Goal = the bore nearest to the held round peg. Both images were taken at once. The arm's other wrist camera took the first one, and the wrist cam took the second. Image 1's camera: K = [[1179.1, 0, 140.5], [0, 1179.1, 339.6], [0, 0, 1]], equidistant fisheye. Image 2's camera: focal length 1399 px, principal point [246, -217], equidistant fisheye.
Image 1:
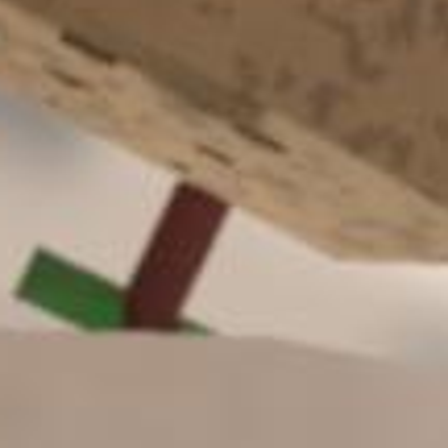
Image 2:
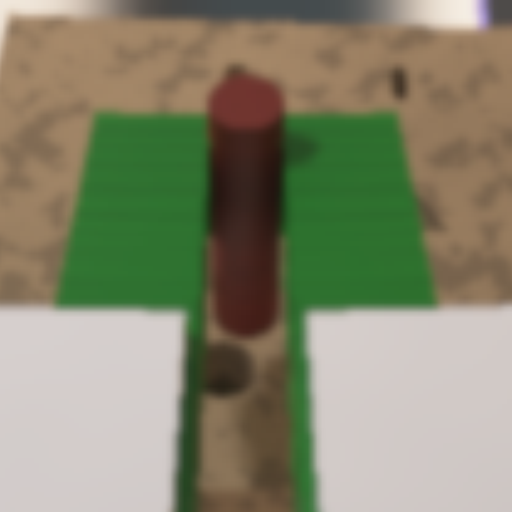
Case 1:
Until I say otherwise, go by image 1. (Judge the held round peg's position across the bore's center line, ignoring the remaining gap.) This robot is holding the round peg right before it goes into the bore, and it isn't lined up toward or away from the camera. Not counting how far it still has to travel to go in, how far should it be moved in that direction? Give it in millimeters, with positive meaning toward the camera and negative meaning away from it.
+1.3 mm
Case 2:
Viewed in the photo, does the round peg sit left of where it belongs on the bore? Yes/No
Yes
